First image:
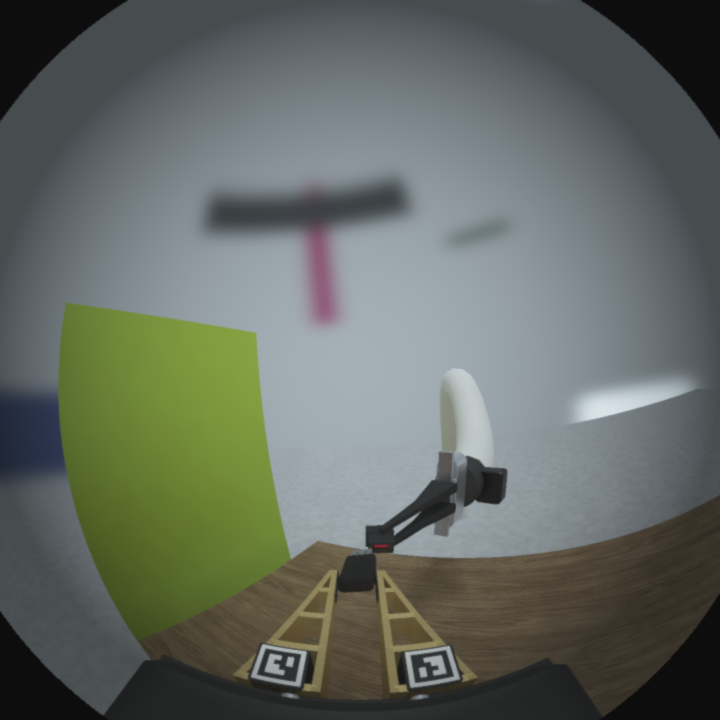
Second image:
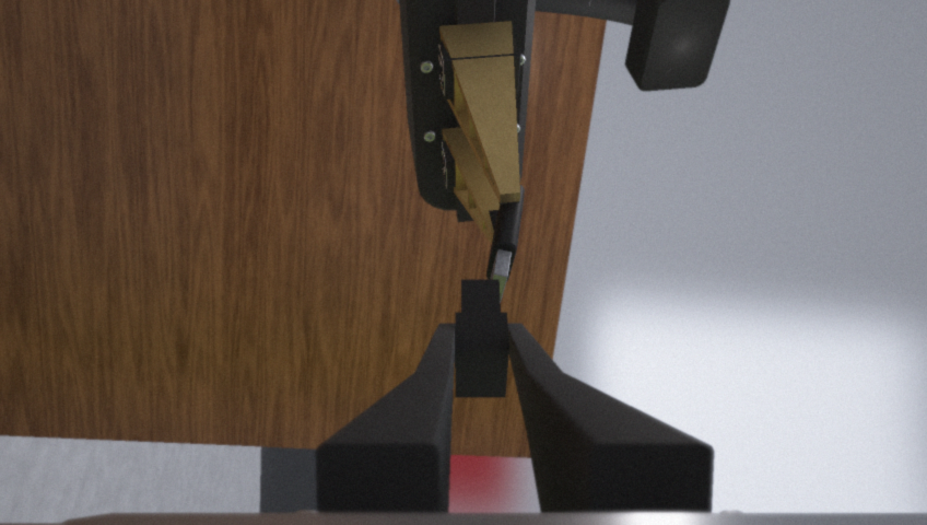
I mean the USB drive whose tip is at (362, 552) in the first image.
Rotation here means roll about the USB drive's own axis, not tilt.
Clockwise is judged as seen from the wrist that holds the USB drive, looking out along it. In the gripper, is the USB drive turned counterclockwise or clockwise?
counterclockwise
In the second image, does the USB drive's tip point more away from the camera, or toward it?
toward
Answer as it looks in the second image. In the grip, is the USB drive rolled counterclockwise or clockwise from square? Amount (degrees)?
clockwise, 9°
